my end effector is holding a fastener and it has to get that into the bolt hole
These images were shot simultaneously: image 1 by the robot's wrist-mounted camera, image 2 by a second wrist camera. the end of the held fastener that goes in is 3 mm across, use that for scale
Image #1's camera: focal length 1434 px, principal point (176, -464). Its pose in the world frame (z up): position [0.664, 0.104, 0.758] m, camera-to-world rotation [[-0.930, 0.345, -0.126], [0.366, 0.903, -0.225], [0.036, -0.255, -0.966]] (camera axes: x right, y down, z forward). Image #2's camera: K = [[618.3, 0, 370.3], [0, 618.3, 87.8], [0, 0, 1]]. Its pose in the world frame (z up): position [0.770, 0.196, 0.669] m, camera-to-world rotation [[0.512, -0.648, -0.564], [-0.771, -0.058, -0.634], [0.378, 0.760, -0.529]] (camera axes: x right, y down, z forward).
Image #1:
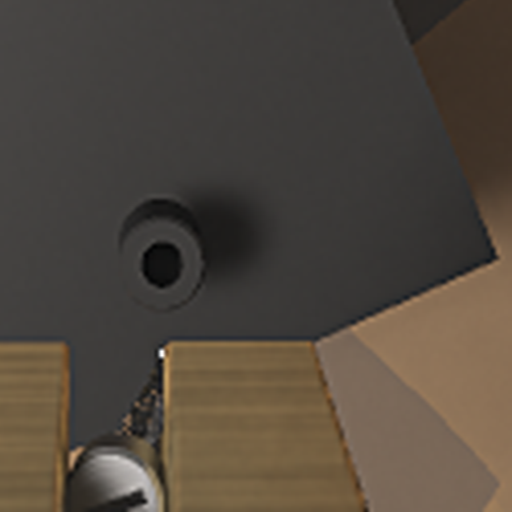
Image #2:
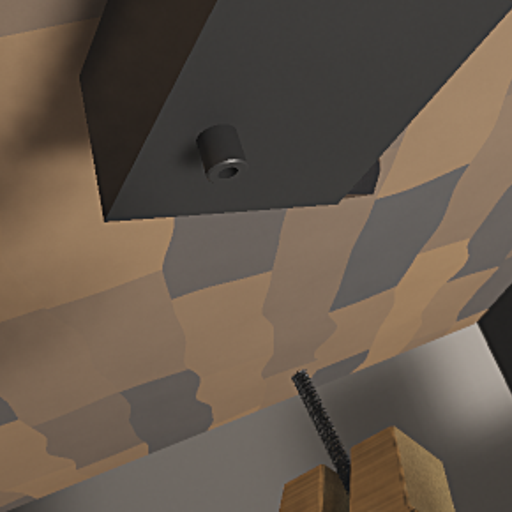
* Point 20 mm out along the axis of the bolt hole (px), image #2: (255, 261)
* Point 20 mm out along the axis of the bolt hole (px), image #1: (168, 320)
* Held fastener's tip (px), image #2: (298, 373)
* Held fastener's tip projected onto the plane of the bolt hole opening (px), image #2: (236, 175)
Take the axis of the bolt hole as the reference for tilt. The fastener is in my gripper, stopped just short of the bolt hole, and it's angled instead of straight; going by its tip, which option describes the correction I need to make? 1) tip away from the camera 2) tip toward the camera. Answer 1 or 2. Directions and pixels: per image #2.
2
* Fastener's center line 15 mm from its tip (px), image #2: (340, 458)
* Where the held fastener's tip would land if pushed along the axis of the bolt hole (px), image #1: (164, 236)
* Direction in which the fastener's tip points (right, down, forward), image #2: [-0.51, -0.64, 0.57]
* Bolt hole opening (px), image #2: (228, 173)
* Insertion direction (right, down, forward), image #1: [-0.04, 0.26, 0.97]
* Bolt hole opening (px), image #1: (162, 264)
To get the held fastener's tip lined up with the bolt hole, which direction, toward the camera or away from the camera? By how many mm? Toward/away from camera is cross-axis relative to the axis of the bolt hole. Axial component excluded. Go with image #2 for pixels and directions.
Toward, 2 mm
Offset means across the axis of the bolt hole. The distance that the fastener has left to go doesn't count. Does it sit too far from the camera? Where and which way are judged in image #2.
Yes.
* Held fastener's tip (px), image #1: (180, 362)
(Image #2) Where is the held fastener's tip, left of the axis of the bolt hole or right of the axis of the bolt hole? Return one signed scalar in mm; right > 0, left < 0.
1
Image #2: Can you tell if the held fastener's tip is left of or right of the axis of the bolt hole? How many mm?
Right, 1 mm
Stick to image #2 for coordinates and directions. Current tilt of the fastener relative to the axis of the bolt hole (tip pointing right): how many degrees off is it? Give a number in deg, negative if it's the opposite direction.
-8
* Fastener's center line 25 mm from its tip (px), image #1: (115, 499)
